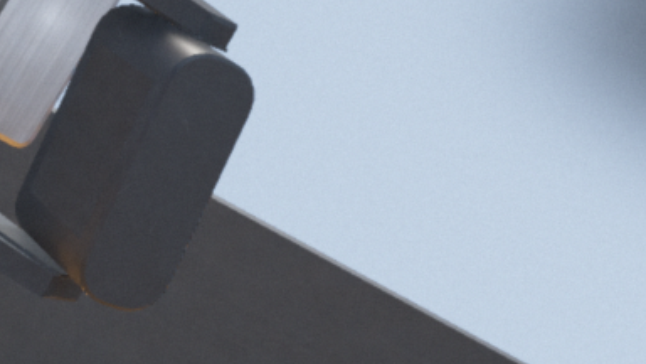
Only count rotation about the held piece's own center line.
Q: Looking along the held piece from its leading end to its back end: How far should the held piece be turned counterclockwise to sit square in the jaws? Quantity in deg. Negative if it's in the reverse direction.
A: -5
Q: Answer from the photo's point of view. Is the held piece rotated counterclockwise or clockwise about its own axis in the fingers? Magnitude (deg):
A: Counterclockwise, 5 deg
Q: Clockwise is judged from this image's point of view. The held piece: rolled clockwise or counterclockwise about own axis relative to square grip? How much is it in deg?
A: Counterclockwise, 5 deg
